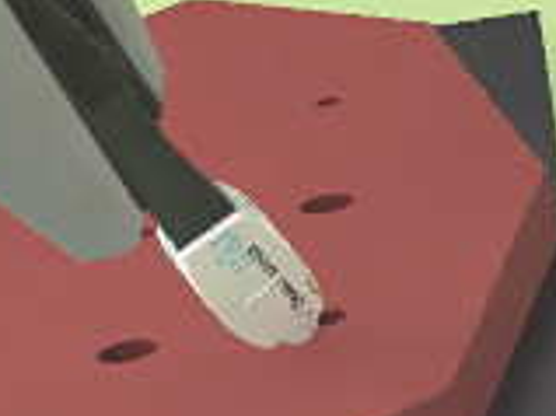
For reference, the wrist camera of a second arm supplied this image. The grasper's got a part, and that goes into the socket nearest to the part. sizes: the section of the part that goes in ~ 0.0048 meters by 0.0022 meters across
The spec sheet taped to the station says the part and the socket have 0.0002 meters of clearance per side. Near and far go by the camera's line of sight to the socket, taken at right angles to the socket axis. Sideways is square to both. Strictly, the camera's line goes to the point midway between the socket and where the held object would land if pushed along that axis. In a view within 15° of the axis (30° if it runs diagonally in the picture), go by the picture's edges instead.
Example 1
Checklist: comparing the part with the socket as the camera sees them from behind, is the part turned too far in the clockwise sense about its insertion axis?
No
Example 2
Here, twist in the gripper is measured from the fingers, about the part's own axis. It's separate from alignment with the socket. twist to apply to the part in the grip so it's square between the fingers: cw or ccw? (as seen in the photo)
cw
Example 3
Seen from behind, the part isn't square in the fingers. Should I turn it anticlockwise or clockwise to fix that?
clockwise
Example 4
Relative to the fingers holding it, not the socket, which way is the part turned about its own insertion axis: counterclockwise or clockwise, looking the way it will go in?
Counterclockwise
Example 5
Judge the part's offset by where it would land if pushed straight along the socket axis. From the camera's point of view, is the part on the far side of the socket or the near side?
The near side
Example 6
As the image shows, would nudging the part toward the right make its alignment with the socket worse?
No
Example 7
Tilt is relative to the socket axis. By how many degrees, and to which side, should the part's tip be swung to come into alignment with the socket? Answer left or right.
7 degrees, left
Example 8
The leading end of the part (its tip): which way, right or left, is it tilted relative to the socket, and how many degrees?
Right, 7°
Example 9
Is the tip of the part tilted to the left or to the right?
The tip is tilted to the right.
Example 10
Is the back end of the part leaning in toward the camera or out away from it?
toward
